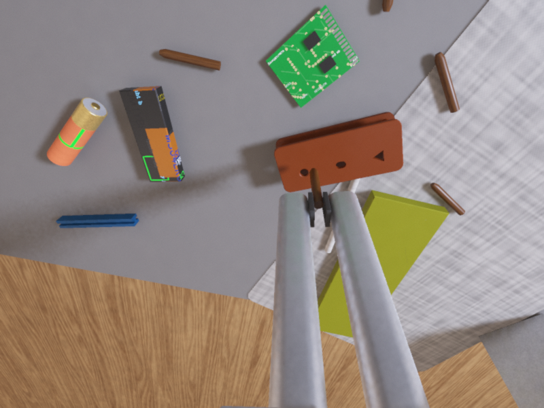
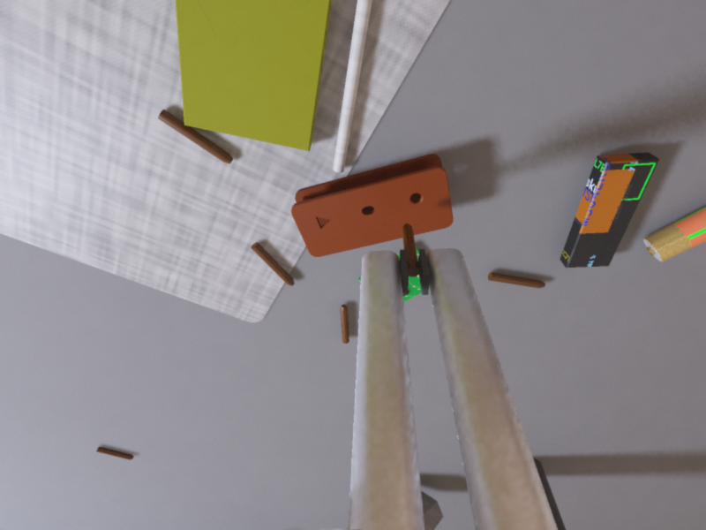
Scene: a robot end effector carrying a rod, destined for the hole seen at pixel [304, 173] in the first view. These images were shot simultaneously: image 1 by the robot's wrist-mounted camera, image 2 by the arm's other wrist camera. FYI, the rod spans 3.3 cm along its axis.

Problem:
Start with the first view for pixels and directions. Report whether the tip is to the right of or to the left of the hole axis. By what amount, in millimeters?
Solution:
Right, 5 mm
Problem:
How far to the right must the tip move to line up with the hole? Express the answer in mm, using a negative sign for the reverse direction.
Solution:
-5
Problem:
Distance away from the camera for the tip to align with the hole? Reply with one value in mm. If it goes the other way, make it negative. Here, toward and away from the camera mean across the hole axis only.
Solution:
7
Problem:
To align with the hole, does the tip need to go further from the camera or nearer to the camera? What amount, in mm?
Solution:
Further, 7 mm
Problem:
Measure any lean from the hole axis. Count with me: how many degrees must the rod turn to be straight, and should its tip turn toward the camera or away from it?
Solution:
3 degrees, away from the camera.
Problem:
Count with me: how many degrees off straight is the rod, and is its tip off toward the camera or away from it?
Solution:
3 degrees, toward the camera.
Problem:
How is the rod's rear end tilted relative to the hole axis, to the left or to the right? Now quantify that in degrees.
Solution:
Right, 2 deg
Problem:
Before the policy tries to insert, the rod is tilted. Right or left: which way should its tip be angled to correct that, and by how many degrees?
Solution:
Right, 2 degrees
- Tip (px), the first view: (313, 170)
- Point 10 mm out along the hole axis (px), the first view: (304, 180)
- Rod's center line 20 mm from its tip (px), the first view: (316, 189)
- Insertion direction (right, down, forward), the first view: [0.08, -0.55, 0.83]
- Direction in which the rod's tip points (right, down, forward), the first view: [0.05, -0.59, 0.81]
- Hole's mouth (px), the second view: (416, 198)
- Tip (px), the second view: (406, 226)
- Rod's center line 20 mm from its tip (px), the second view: (410, 252)
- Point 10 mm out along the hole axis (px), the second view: (419, 210)
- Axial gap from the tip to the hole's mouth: 11 mm
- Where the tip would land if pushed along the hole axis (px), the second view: (404, 213)
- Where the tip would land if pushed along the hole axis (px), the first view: (312, 161)
